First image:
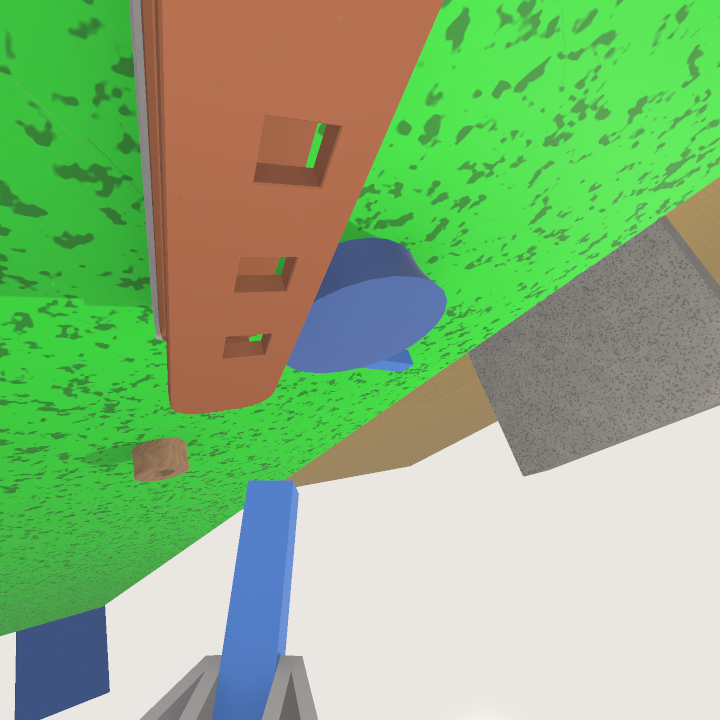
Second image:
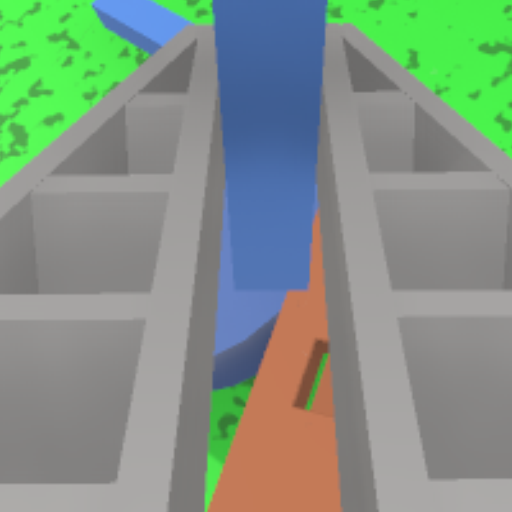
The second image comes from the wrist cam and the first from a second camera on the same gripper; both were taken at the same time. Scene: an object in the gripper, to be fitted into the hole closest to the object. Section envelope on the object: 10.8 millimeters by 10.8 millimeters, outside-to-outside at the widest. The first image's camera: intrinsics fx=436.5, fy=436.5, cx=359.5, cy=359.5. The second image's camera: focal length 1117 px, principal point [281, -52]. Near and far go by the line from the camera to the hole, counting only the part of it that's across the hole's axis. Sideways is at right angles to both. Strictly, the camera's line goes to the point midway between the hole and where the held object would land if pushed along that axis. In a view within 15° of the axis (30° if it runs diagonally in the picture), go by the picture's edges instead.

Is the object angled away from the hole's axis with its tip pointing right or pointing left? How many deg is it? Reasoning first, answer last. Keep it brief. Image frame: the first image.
Tip at [274, 487]
30 mm back along its center line: [258, 629]
If it were straight, that would be at [303, 621]
The difference has a component of 46.0 px left
At about 4.9 px/mm, that's 46.0 / 4.9 = 9.4 mm
Its tail end leans asin(9.4 / 30) = 18° that way, so its tip points right
=> 18° right
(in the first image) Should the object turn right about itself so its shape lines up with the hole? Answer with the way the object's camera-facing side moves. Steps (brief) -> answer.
Across its tip, its midline runs from [252, 487] to [296, 487]
Matched to the hole, that would run from [252, 485] to [295, 489]
So it's rolled about 20° left
=> yes
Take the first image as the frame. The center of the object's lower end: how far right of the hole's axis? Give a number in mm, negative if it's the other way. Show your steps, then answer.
Tip at [274, 487], hole at [246, 347]
Gap along the axis ≈ 39.9 mm
Pushed straight in, it lands at [244, 348]
Its miss has a component of 2.3 px left
Scale that way ≈ 3.64 px/mm
Offset = 2.3 / 3.64 = 0.6 mm
=> -0.6
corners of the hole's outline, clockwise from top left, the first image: [226, 337], [271, 334], [264, 355], [222, 359]
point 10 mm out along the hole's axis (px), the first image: [253, 378]
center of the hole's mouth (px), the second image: [337, 379]
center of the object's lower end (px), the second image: [271, 255]
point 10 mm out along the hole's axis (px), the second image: [321, 352]
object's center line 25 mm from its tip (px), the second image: [270, 179]
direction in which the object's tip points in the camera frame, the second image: [0.00, 0.61, 0.79]
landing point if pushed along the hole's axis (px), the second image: [341, 375]
